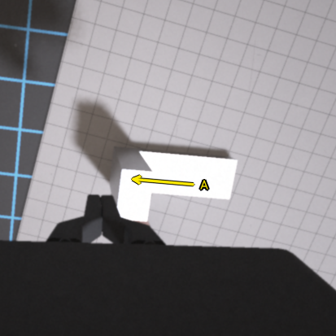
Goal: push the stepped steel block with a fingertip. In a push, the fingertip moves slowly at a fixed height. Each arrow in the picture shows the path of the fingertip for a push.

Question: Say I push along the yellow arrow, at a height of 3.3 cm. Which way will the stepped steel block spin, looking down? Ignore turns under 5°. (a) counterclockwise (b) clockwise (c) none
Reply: c
